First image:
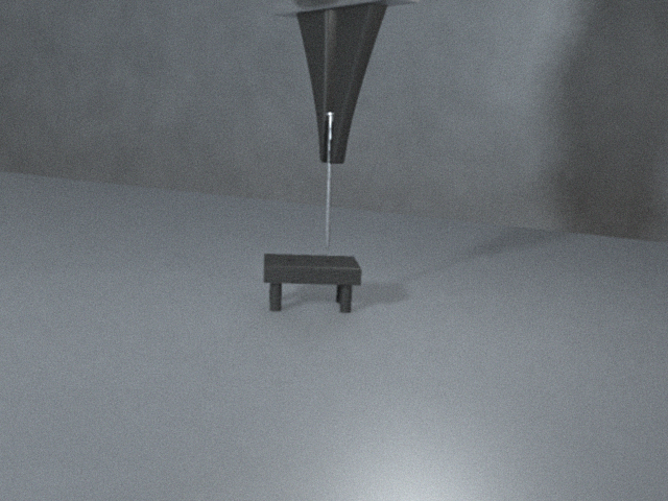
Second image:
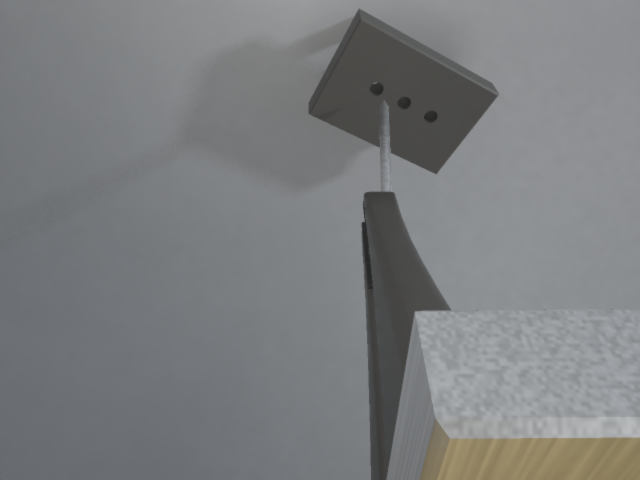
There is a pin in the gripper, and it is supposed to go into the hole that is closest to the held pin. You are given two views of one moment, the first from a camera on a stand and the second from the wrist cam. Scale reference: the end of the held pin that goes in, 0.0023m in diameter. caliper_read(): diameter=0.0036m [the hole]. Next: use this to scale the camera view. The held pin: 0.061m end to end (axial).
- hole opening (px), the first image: (330, 261)
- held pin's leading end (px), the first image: (327, 250)
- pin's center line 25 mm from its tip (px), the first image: (328, 194)
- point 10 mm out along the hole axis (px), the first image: (331, 239)
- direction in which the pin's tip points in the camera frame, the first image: [-0.03, 1.00, 0.02]
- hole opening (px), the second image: (376, 89)
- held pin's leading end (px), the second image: (383, 99)
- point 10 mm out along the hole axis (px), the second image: (380, 106)
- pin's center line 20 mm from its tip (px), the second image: (385, 149)
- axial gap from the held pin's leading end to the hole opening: 0.0048 m
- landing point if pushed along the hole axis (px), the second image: (381, 91)
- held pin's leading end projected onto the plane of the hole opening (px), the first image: (326, 261)

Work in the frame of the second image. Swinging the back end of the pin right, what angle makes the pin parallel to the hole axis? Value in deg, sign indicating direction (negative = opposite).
6.0

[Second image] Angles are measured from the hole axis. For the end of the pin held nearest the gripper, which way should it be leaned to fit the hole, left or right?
right

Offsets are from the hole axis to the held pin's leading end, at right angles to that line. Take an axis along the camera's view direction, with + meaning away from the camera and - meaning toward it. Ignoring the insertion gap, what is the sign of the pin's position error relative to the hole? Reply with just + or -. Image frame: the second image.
+

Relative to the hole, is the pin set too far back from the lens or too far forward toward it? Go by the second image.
Too far back from the lens, 1.0 mm.

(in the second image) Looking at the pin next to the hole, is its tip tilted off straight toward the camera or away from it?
Its tip is tilted off toward the camera.

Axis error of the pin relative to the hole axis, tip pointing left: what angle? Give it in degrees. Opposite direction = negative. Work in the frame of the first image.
-0.9

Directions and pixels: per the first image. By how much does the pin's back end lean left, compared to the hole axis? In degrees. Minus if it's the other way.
0.9

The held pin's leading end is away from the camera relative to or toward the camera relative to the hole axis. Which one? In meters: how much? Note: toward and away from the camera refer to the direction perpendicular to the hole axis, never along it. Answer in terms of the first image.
0.0002 m toward
